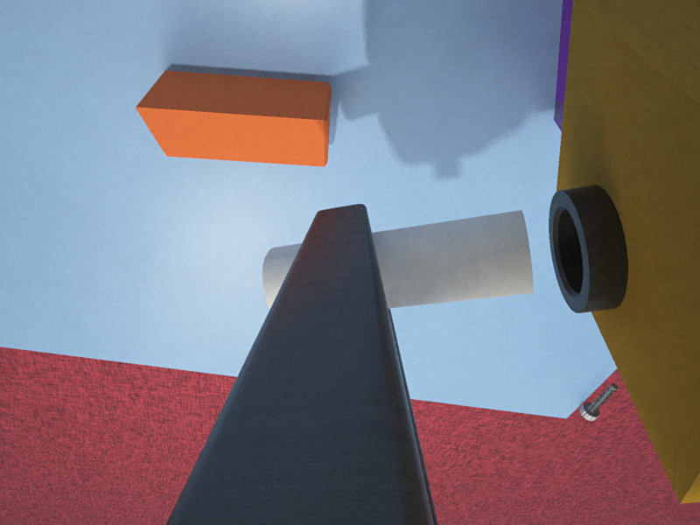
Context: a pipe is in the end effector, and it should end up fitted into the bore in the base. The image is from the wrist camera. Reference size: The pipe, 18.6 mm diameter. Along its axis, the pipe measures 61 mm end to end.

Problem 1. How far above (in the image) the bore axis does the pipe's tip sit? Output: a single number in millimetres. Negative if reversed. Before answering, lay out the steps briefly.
Tip at x=526, y=251, bore at x=566, y=251
Gap along the axis ≈ 9.1 mm
Pushed straight in, it lands at x=569, y=245
Its miss has a component of 6.0 px toward the top of the picture
Scale that way ≈ 4.51 px/mm
Offset = 6.0 / 4.51 = 1.3 mm
=> 1.3

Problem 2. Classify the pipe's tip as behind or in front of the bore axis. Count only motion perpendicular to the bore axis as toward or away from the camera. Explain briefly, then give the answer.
Tip at x=526, y=251, bore at x=566, y=251
Gap along the axis ≈ 9.1 mm
Pushed straight in, it lands at x=569, y=245
Its miss has a component of 4.0 px toward the viewer
Scale that way ≈ 1.32 px/mm
Offset = 4.0 / 1.32 = 3.0 mm
=> in front

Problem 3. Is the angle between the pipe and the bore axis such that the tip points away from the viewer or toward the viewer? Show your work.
If it were straight, the pipe would be seen about 79° from end-on
It's seen about 86° from end-on
Its back end leans 86 - 79 = 7° away from the viewer, so its tip points toward the viewer
=> toward
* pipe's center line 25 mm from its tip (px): x=415, y=265
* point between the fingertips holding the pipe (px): x=352, y=247
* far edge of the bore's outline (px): x=555, y=253
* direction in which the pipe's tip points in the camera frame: [0.95, -0.13, -0.27]
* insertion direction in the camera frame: [0.98, -0.14, -0.15]
